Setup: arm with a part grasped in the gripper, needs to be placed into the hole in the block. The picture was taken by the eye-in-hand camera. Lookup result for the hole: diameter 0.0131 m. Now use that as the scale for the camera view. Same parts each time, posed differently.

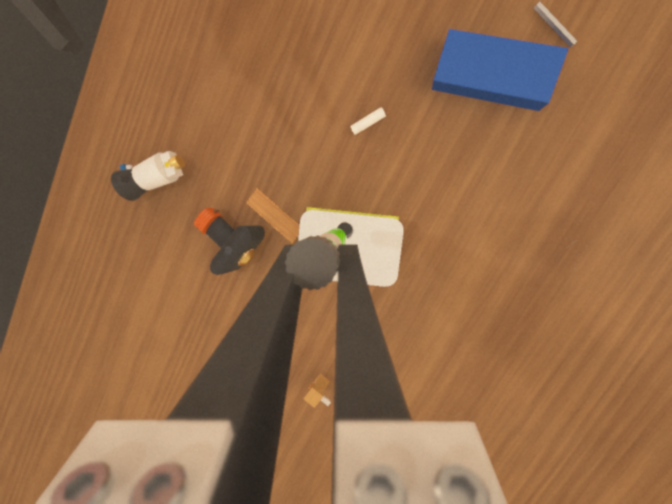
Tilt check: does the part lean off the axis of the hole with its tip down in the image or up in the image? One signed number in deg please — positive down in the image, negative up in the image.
0

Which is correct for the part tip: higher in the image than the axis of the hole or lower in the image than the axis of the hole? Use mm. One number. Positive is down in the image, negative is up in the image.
1.2

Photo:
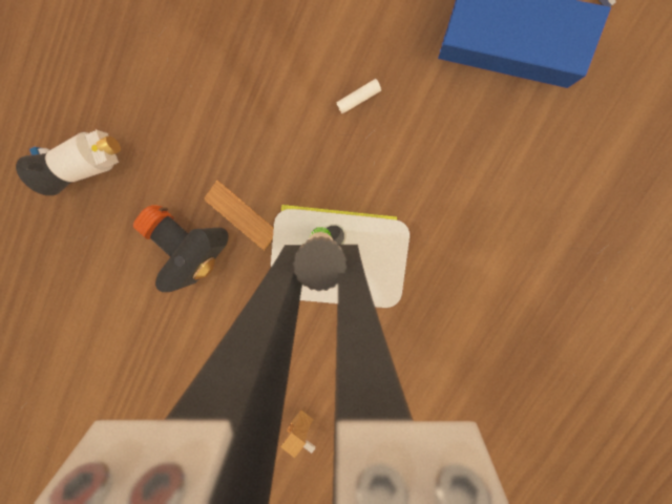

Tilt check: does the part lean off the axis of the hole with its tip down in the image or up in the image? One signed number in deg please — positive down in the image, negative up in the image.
0

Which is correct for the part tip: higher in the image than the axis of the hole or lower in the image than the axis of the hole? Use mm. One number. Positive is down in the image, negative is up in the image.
0.2

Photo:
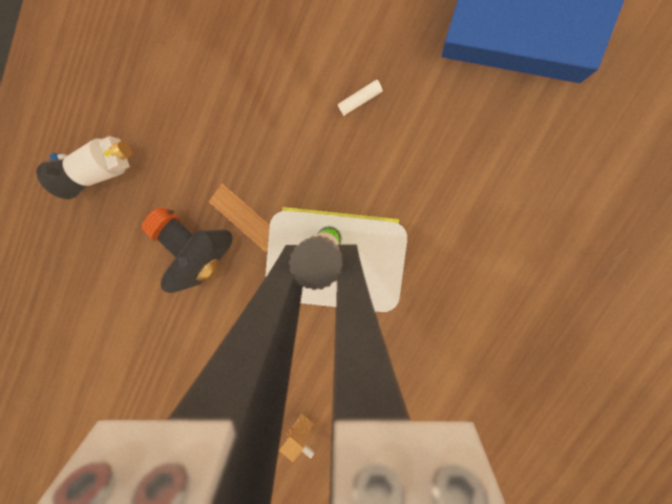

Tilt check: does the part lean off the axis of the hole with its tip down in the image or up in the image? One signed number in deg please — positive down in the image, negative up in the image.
0

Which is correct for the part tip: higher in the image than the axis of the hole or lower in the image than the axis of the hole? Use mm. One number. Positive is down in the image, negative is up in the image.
0.0

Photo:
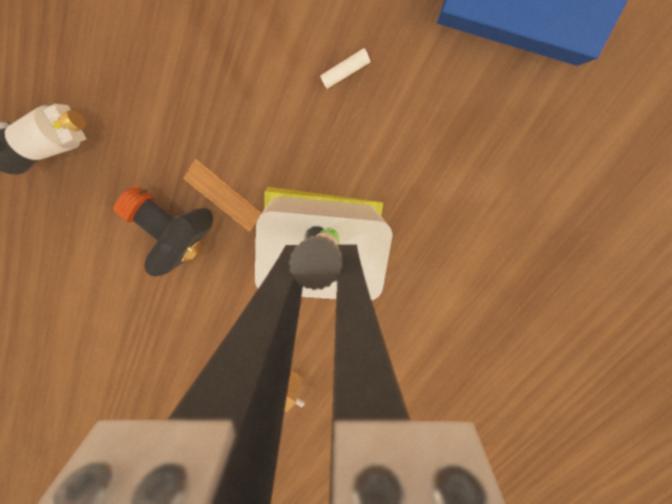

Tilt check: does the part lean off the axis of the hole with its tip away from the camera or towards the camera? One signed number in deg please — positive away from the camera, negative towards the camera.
15

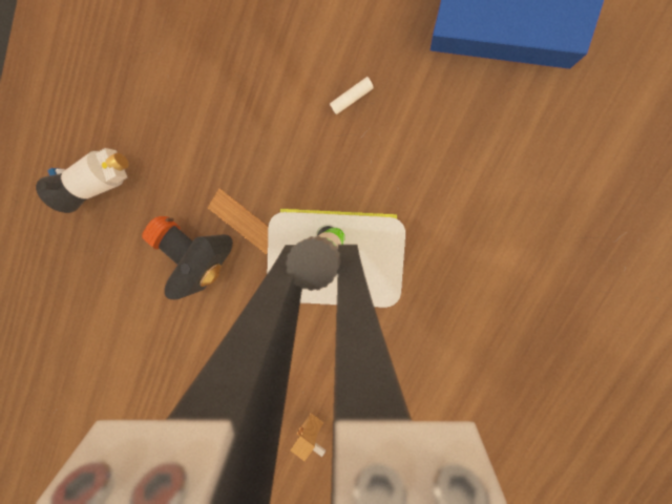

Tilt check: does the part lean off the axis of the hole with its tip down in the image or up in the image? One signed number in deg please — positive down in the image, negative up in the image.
0

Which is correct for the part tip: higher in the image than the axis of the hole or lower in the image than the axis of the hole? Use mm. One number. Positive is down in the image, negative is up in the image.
0.1

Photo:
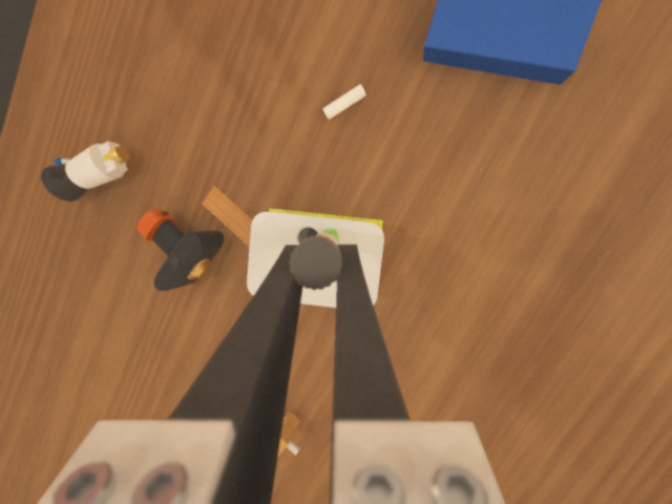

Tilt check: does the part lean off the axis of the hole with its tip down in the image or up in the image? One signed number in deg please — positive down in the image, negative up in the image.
-1

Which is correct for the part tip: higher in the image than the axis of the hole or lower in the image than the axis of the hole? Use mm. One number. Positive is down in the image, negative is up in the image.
-0.3

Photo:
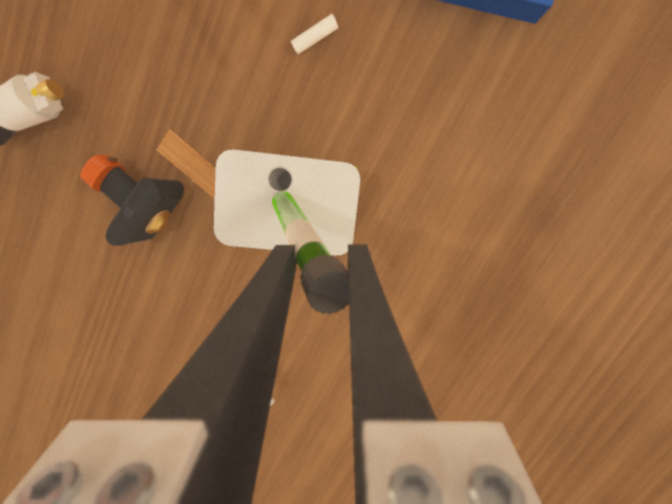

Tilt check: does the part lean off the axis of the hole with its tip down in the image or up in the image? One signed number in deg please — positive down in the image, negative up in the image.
-14

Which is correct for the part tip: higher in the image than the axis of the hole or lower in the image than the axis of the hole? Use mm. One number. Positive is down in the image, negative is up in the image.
12.0

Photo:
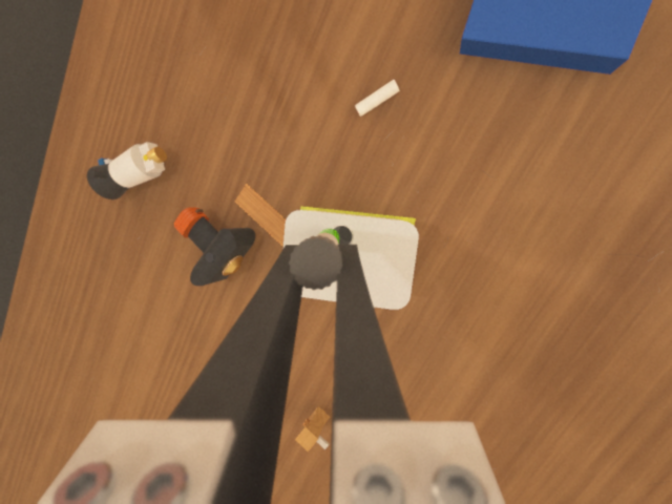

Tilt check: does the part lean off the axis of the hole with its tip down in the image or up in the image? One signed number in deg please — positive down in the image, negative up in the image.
0

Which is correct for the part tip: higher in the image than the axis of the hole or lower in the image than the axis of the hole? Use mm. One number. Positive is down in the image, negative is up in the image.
0.6
